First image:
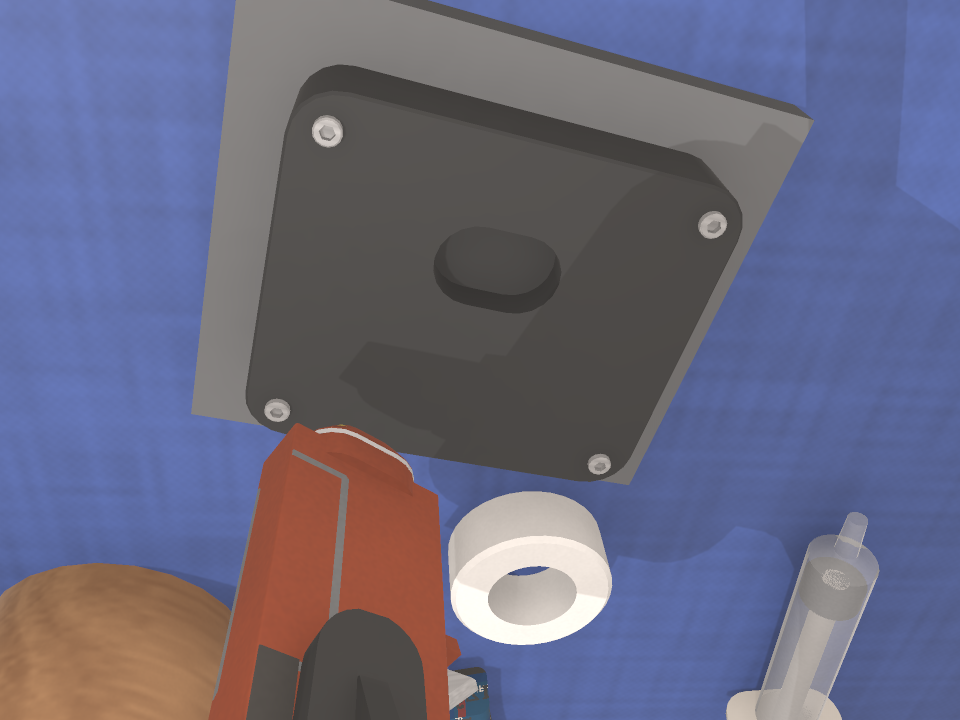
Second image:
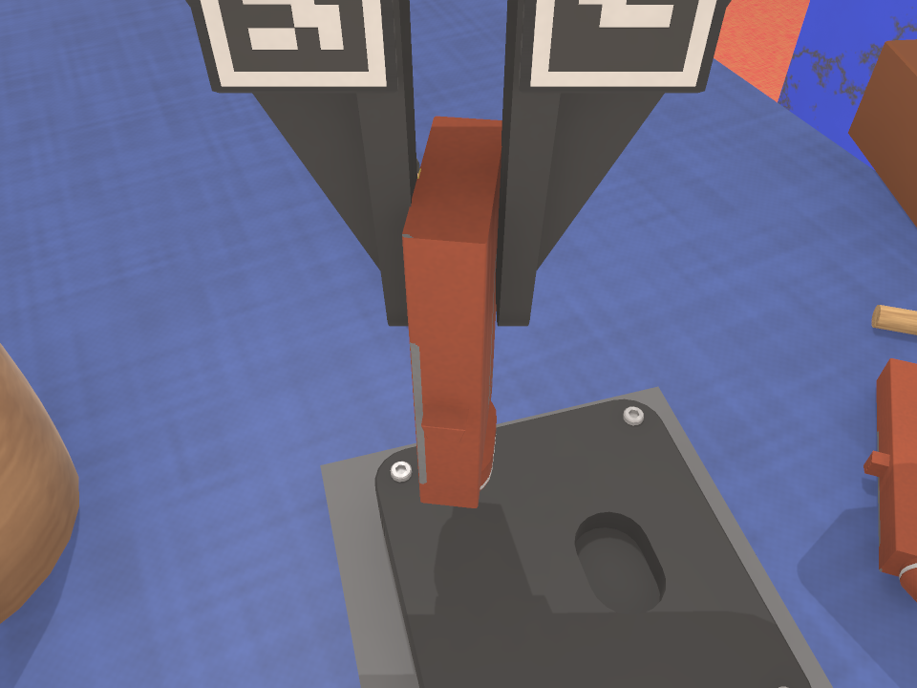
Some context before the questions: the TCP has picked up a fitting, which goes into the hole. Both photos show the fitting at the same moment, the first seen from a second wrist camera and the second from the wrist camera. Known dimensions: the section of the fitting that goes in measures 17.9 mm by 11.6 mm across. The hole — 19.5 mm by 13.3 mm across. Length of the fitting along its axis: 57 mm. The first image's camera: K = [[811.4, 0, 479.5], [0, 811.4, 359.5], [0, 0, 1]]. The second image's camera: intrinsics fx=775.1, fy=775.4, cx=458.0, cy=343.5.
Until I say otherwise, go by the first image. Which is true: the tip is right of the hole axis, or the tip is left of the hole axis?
Left

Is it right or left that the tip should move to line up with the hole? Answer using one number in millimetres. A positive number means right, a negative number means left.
22.0

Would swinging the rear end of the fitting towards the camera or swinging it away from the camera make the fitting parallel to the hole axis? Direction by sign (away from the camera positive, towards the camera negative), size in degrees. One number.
1

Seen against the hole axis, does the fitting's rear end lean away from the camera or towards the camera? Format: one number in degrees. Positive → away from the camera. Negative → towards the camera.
-1

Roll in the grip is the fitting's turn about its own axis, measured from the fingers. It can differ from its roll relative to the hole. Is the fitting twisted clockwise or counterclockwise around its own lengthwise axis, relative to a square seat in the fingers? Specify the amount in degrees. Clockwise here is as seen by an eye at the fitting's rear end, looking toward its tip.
Clockwise, 7 degrees

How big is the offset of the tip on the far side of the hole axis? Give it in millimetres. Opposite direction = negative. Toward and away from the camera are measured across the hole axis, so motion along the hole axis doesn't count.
19.3

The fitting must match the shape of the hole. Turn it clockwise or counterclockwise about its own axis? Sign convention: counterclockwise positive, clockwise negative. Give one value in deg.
22

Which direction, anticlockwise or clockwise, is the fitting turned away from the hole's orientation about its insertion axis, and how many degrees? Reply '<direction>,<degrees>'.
clockwise,22

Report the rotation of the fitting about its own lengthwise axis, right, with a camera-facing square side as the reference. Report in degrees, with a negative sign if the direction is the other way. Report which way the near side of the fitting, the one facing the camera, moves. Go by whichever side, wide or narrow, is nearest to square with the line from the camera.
30
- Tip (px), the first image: [355, 453]
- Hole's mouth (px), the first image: [497, 271]
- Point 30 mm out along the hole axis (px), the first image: [521, 390]
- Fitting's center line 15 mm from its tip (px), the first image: [349, 528]
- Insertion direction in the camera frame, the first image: [-0.08, -0.56, 0.82]
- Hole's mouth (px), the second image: [619, 560]
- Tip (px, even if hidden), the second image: [458, 462]
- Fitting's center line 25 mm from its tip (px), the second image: [458, 364]
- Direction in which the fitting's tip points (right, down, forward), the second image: [0.00, 0.68, 0.74]
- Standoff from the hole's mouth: 17.6 mm
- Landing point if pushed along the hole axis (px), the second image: [459, 516]
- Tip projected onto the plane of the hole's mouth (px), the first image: [360, 381]

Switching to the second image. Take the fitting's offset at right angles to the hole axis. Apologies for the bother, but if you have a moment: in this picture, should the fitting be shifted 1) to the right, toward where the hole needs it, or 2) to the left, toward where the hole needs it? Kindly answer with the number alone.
1

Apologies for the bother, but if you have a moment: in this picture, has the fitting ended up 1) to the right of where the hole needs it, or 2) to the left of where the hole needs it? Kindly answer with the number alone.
2
